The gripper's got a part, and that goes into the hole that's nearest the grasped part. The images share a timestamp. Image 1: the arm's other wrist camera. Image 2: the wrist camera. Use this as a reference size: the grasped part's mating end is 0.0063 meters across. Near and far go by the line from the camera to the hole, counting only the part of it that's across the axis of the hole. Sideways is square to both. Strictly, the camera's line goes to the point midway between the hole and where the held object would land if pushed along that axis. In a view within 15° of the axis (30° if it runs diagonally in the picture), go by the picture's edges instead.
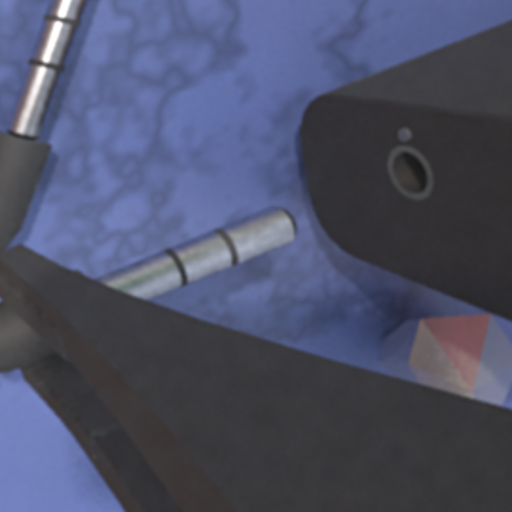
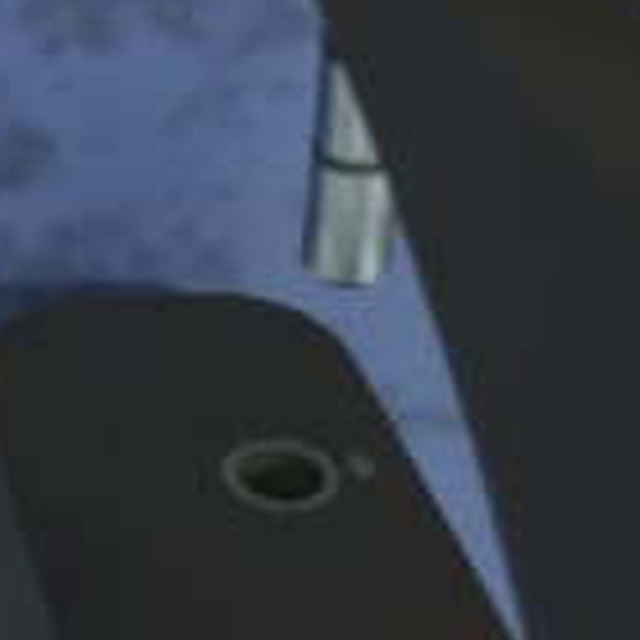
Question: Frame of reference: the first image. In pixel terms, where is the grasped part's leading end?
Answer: (287, 221)
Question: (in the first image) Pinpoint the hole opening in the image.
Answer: (410, 172)
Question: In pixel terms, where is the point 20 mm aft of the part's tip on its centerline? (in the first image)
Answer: (154, 275)
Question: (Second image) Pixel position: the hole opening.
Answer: (280, 475)
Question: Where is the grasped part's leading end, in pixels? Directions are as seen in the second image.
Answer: (344, 270)
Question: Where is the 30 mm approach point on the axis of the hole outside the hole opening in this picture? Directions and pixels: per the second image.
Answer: (343, 108)
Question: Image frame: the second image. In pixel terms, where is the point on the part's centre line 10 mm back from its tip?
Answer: (359, 139)
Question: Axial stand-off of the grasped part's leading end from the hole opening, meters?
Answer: 0.0191 m
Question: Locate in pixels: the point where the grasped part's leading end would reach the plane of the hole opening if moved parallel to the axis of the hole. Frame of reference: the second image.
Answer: (301, 497)
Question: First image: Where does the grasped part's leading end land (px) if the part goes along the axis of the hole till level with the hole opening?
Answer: (424, 171)
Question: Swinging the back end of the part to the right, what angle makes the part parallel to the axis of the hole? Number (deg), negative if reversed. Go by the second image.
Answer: 2.6
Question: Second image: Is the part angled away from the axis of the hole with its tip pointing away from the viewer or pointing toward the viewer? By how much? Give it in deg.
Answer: Away, 1.1°
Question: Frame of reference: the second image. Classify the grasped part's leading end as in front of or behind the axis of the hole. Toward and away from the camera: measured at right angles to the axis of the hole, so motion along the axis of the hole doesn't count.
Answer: In front
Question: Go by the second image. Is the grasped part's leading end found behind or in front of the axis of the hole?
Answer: In front
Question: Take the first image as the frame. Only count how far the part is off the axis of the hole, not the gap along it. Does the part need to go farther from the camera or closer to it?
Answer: Farther from the camera, by 2.9 mm.
